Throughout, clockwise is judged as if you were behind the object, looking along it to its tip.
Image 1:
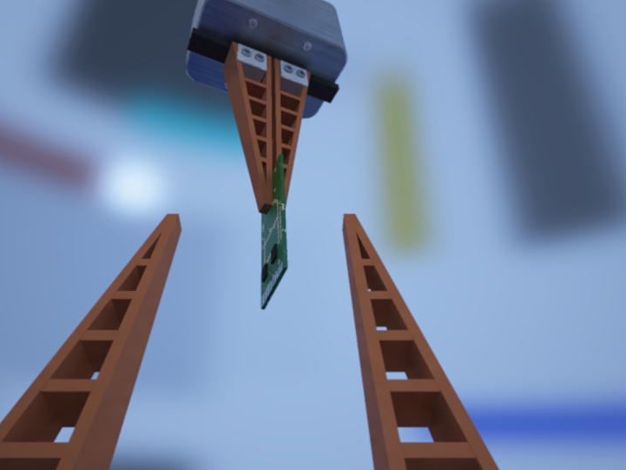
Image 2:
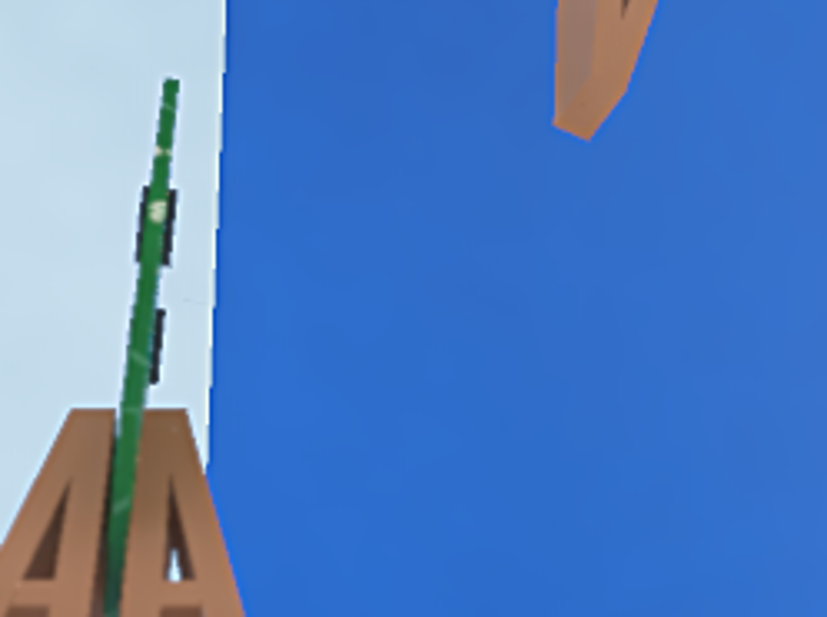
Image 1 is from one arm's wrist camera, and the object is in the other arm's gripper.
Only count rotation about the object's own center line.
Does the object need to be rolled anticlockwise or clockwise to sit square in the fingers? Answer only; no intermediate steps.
Anticlockwise
